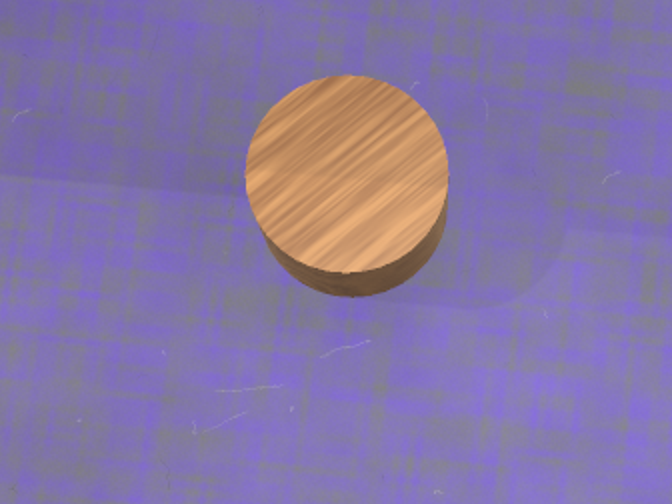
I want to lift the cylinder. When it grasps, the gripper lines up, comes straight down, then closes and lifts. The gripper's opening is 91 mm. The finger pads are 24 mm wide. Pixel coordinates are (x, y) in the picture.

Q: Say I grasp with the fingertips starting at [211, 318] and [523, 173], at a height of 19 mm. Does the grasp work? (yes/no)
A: yes
